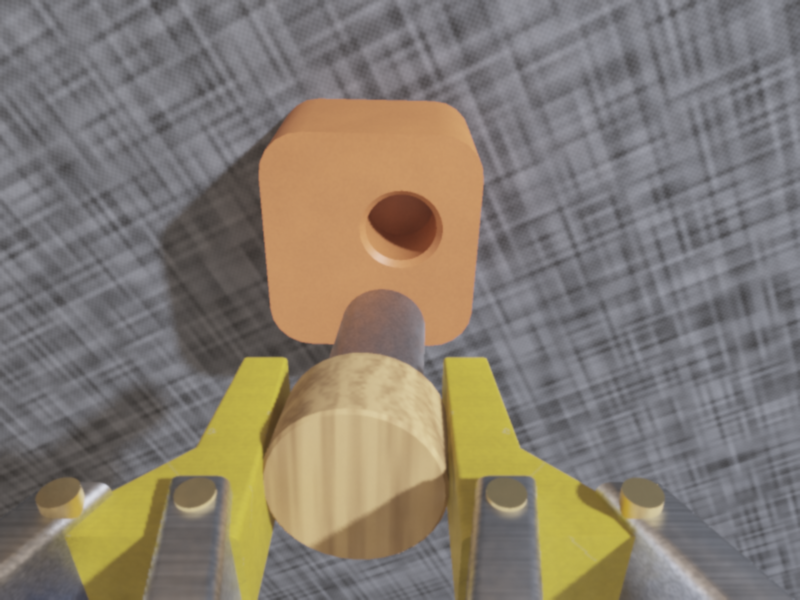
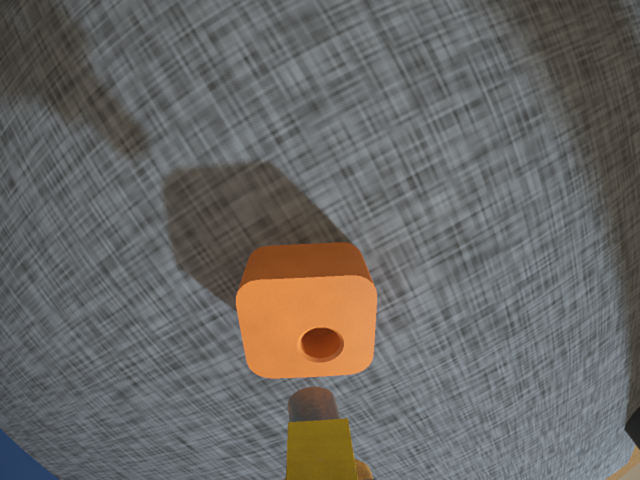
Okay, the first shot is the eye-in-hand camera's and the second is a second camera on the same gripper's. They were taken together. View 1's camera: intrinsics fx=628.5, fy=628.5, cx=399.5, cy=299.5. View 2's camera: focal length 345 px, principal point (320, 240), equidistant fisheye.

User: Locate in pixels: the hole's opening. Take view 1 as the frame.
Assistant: (401, 230)
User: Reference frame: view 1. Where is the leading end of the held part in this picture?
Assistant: (383, 327)
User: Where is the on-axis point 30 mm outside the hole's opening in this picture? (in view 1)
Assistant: (401, 289)
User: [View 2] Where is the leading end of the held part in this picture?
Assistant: (311, 404)
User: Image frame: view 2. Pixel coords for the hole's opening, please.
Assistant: (320, 345)
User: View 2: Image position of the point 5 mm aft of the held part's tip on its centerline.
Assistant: (313, 414)
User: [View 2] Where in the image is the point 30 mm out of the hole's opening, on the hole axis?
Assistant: (325, 395)
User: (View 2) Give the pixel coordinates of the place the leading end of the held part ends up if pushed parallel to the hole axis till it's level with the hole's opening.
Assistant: (309, 339)
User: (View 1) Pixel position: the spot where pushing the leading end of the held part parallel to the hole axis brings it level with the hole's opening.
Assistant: (386, 248)
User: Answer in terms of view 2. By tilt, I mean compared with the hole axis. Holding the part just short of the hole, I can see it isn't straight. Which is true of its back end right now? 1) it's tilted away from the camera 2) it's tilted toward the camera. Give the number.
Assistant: 2
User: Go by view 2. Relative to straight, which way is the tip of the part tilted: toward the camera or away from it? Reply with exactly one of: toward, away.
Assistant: away
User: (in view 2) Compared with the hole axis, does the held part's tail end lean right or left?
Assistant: right
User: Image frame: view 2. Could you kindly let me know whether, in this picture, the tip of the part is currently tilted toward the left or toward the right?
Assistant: The tip is tilted toward the left.
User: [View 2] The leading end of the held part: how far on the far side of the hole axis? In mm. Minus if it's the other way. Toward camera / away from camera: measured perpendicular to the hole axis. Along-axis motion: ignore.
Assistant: -3.5
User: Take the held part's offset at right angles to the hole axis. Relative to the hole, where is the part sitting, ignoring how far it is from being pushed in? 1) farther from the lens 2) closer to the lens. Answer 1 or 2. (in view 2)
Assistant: 2
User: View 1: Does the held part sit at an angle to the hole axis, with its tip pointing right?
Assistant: yes
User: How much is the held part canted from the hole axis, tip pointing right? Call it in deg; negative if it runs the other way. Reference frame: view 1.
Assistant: 3
